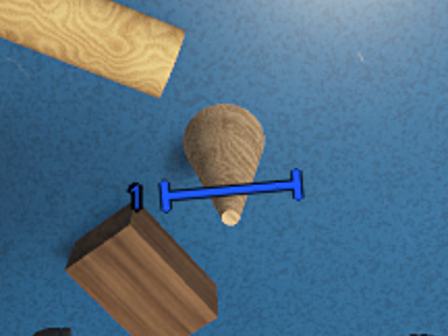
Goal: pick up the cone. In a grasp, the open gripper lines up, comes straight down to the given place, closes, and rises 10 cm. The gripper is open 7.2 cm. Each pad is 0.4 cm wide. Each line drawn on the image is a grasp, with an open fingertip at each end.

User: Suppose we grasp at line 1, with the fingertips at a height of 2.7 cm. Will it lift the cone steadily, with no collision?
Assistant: No.
